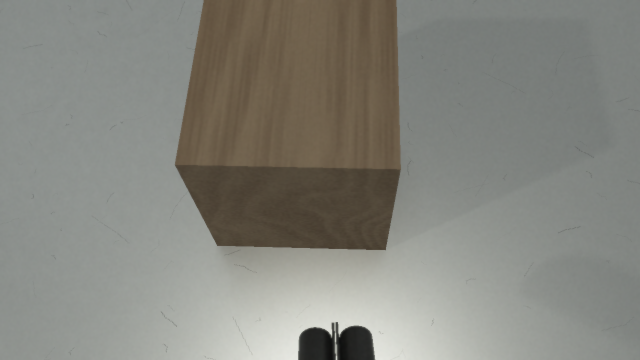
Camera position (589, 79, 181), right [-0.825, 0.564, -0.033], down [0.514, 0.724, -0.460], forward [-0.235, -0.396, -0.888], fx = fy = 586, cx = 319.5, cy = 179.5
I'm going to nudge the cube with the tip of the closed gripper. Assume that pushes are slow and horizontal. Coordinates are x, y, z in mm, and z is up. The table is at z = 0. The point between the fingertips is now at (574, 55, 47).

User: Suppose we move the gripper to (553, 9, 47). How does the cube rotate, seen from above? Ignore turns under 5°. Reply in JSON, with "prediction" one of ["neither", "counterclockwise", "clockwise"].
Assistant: {"prediction": "neither"}

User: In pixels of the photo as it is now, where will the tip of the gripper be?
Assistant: (303, 152)

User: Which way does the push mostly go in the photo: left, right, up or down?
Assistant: up

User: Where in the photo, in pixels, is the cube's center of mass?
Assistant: (300, 131)

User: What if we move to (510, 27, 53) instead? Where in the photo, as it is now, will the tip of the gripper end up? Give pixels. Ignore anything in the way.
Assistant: (477, 106)

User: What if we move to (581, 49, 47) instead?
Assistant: (296, 336)

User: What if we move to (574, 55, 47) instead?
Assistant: (336, 340)

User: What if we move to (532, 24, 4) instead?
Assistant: (387, 219)
